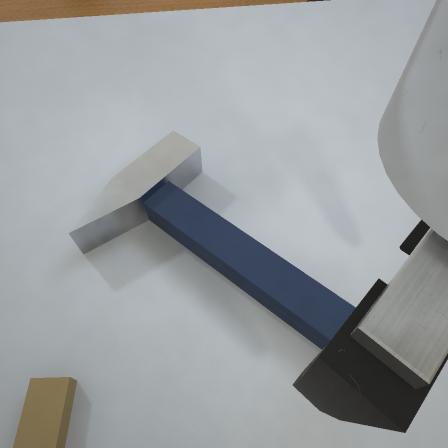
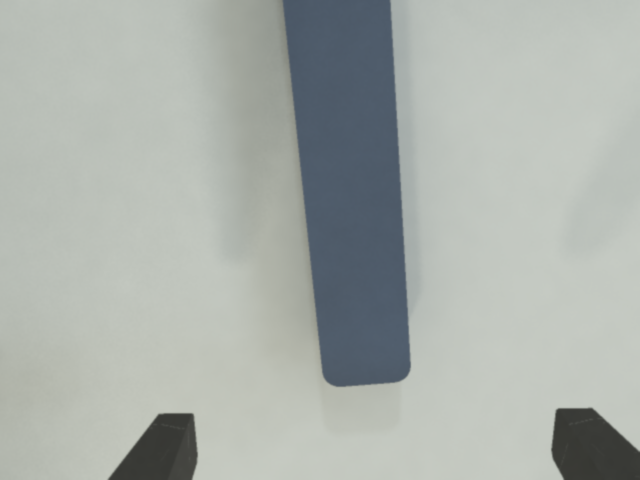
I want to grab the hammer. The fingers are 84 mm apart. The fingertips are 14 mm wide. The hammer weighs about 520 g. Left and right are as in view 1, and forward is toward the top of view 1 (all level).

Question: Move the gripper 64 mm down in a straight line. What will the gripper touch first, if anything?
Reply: The table
